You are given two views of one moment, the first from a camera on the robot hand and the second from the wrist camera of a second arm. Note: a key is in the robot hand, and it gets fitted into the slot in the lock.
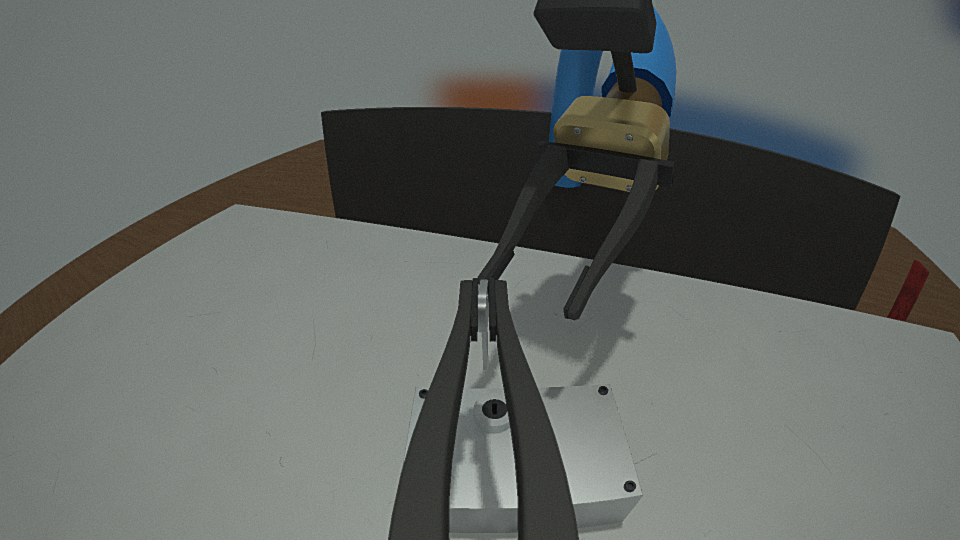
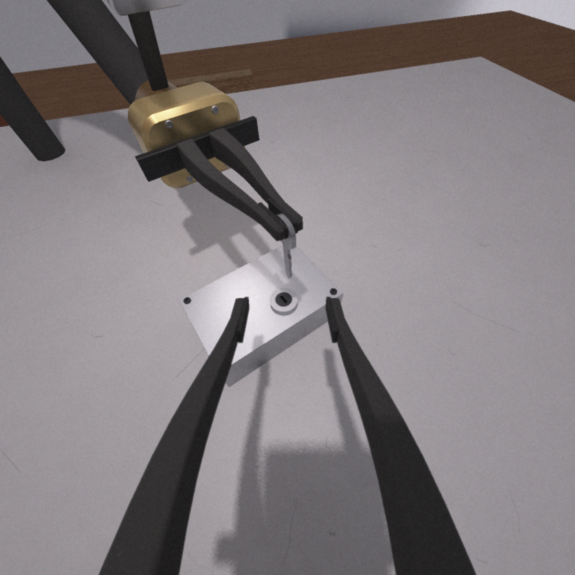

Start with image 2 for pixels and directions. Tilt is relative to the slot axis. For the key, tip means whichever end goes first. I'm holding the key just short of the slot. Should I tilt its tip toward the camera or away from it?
Away from the camera.
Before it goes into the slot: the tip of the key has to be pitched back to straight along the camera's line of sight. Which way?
Away from the lens
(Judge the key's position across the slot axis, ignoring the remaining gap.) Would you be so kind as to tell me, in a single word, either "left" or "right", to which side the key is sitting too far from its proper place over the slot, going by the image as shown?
right
